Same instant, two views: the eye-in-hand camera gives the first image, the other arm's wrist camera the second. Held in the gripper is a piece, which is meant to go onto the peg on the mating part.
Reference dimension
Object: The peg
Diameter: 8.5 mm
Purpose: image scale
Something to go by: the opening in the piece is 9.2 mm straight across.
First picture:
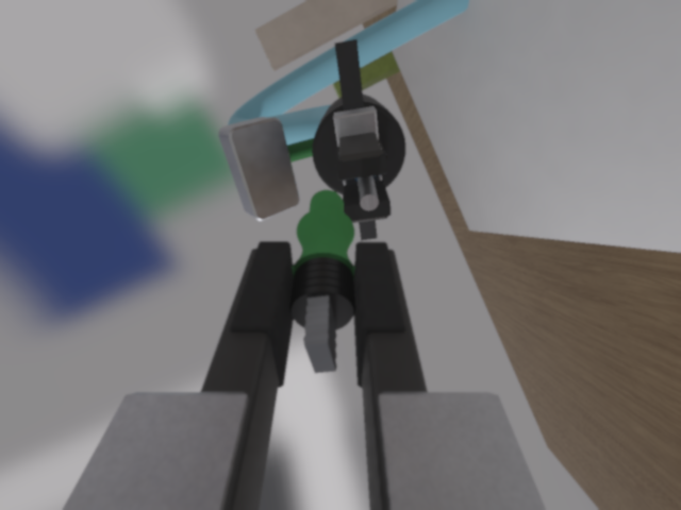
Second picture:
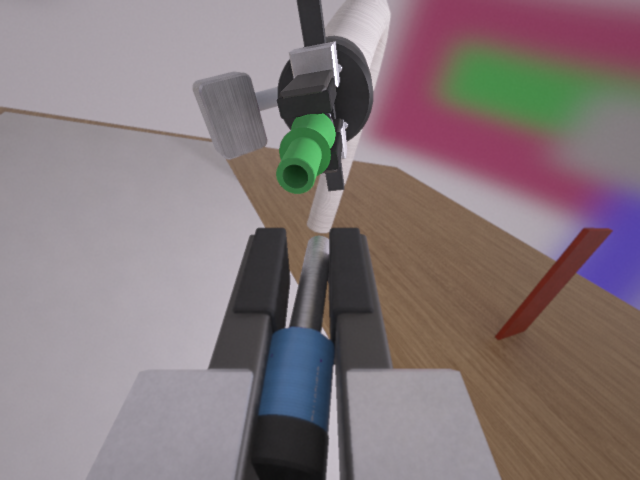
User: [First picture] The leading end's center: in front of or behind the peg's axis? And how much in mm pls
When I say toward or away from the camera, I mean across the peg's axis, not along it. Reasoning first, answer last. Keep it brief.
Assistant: The first picture: leading end at (326, 204), peg at (369, 202)
The second picture: leading end at (295, 176), peg at (319, 245)
Let g be the gap along the axis, d the offset away from the first picture's camera, and s the offset to the right in the first picture
s ≈ -18.8 mm
In the first picture it looks -2.4 mm out along the axis: 0.49 g + 0.86 d + 0.11 s = -2.4
In the second picture it looks -12.7 mm across the axis (right is positive): 0.98 d + 0.22 s = -12.7
Solving: g = 14.7 mm, d = -8.7 mm
Answer: in front, 8.7 mm
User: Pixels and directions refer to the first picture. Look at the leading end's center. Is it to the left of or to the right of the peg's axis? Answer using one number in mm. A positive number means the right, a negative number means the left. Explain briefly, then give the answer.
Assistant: Leading end at (326, 204), peg at (369, 202)
Gap along the axis ≈ 15.0 mm
Pushed straight on, it lands at (327, 188)
Its miss has a component of 40.7 px to the left
Scale that way ≈ 2.16 px/mm
Offset = 40.7 / 2.16 = 18.8 mm
Answer: -18.8
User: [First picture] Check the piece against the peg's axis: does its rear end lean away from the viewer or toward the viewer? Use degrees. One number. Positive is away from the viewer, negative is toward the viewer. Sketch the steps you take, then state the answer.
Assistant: Leading end at (326, 204)
50 mm back along its center line: (323, 289)
If it were straight, that would be at (321, 289)
The difference has a component of 0.7 px away from the viewer
At about 2.47 px/mm, that's 0.7 / 2.47 = 0.3 mm
Its rear end leans asin(0.3 / 50) = 0° that way
Answer: 0
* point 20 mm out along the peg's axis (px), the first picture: (373, 226)
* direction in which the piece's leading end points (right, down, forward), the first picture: [-0.02, -0.63, 0.78]
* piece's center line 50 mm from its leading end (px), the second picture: (314, 131)
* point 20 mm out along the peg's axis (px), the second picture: (325, 213)
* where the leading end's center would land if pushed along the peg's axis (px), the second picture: (286, 198)
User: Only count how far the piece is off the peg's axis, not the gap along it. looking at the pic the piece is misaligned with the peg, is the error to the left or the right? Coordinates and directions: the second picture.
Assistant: to the left
